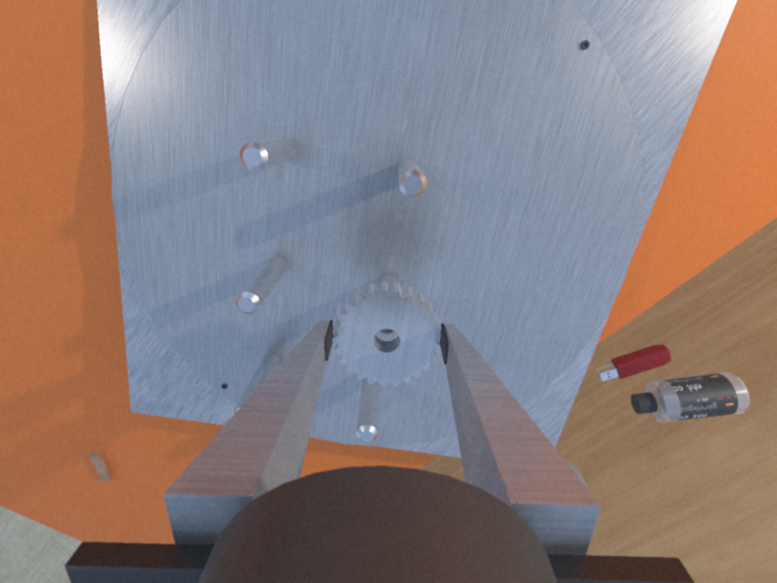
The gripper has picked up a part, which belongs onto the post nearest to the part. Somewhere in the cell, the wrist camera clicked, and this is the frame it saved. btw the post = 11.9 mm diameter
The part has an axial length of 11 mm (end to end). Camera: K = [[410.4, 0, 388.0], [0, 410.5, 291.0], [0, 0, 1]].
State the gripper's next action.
It's lined up and straight, so slide it straight on.
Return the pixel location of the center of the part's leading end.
(387, 329)
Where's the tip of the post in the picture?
(387, 326)
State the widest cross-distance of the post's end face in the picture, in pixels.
16
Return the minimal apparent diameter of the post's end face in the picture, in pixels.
14
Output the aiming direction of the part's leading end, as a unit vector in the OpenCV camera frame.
[0.01, -0.37, 0.93]
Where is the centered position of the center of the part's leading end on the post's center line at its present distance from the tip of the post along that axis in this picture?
(386, 329)
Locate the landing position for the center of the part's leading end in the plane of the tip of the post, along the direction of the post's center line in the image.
(387, 326)
